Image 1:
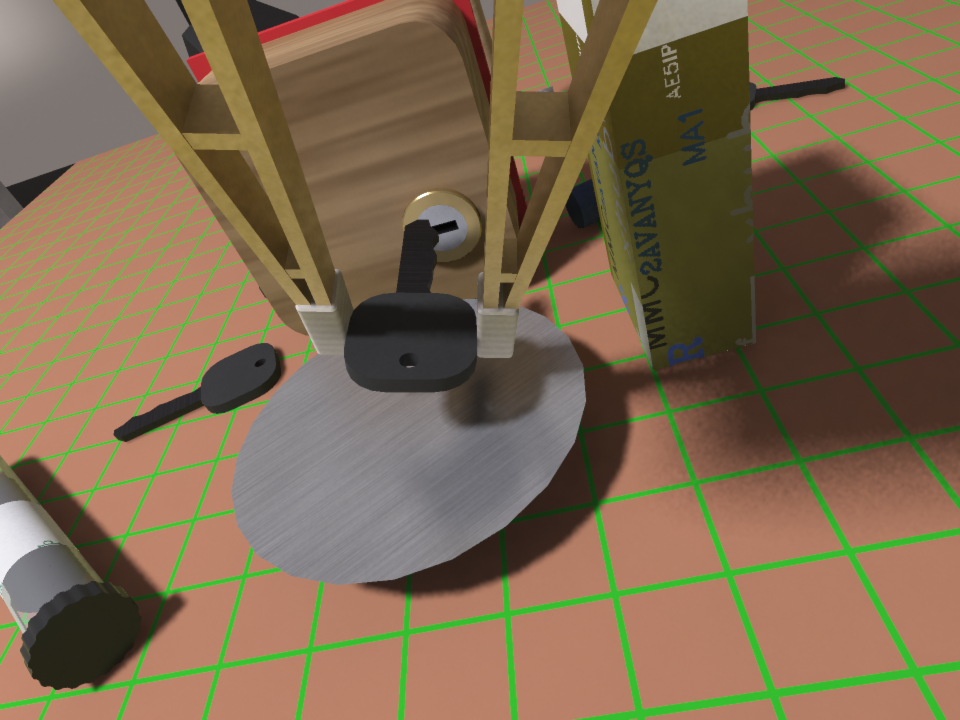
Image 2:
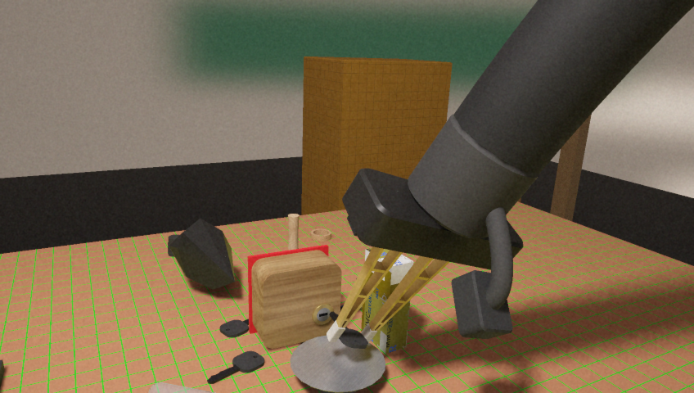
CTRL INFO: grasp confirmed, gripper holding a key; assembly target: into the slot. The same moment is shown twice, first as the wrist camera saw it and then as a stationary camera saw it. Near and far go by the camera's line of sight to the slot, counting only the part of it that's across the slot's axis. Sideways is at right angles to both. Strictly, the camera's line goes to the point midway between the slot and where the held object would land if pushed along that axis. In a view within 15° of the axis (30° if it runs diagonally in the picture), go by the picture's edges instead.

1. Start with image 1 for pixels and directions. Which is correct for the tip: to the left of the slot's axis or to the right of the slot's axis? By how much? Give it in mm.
Left, 5.0 mm

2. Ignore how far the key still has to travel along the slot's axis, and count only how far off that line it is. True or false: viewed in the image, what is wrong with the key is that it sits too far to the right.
False

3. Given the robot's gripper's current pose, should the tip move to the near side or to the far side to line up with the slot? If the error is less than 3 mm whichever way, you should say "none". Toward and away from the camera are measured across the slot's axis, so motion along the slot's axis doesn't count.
Far side

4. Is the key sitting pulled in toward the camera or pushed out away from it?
Pulled in toward the camera, 11.1 mm.

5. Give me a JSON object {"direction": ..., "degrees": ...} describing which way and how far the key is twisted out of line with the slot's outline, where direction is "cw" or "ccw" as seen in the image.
{"direction": "cw", "degrees": 18}

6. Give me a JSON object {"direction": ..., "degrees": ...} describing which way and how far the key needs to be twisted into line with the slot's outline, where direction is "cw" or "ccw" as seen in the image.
{"direction": "ccw", "degrees": 18}

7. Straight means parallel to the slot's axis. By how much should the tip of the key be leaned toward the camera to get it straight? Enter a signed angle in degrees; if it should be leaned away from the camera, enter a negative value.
-3°

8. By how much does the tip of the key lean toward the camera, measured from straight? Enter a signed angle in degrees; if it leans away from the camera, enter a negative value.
3°

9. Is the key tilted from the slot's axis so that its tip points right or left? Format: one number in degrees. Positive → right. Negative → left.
-1
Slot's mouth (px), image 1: (441, 228)
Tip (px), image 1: (423, 223)
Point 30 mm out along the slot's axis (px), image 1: (436, 287)
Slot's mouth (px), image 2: (323, 314)
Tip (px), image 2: (332, 312)
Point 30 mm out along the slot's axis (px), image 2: (336, 329)
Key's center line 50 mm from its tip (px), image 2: (355, 342)
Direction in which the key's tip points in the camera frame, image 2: [-0.42, -0.34, 0.84]
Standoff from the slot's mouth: 18.9 mm
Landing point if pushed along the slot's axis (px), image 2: (324, 303)
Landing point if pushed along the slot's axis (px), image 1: (428, 190)

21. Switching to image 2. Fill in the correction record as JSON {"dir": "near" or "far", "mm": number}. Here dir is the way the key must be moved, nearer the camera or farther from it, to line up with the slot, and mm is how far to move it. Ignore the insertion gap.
{"dir": "far", "mm": 9.6}

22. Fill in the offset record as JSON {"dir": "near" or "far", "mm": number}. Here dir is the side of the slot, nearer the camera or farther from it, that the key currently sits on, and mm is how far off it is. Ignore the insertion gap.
{"dir": "near", "mm": 9.6}

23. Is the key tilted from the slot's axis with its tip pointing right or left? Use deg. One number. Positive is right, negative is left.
+2

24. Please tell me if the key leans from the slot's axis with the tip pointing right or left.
Right
